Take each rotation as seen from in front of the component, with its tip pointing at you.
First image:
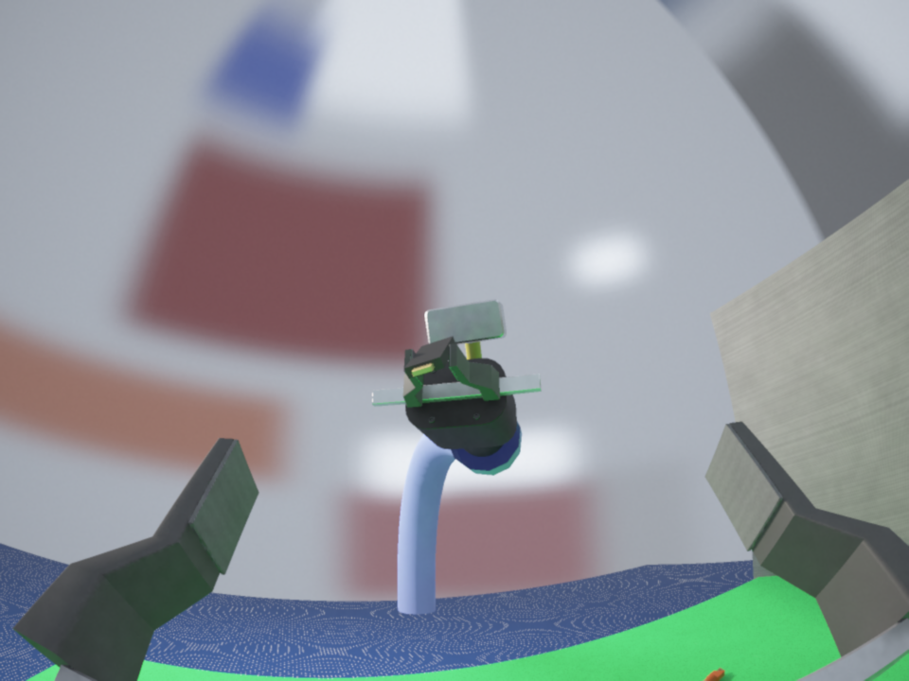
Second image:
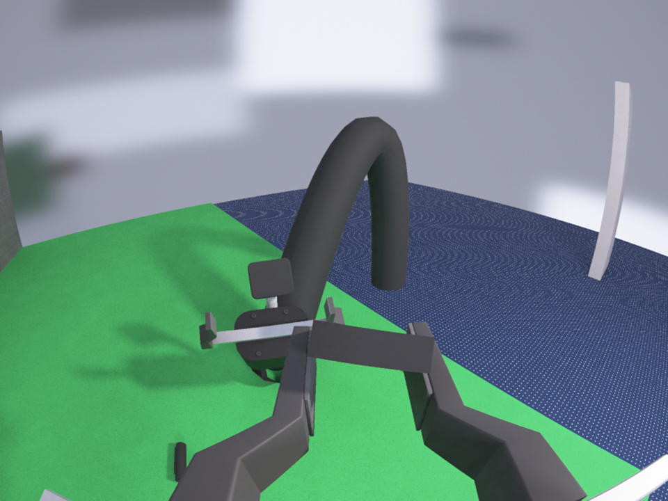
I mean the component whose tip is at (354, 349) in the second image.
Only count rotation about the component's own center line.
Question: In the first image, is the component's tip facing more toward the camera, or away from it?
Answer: Toward
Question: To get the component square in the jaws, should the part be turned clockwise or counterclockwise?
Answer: Clockwise
